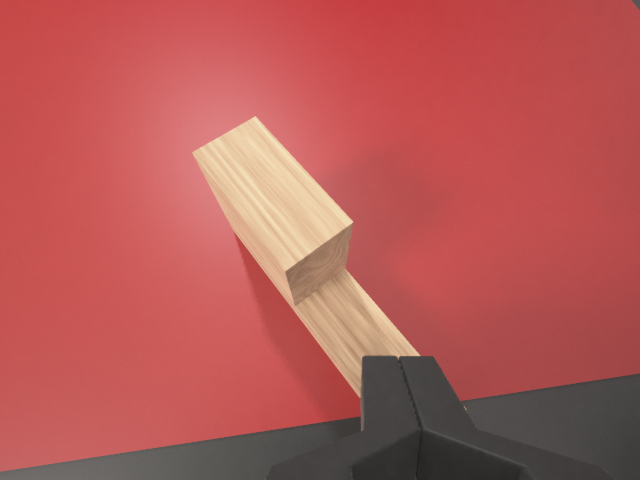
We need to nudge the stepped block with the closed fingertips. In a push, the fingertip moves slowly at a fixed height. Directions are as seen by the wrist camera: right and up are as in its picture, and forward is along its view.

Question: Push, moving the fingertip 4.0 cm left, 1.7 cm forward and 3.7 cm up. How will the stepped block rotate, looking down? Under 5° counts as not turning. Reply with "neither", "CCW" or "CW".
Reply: CW
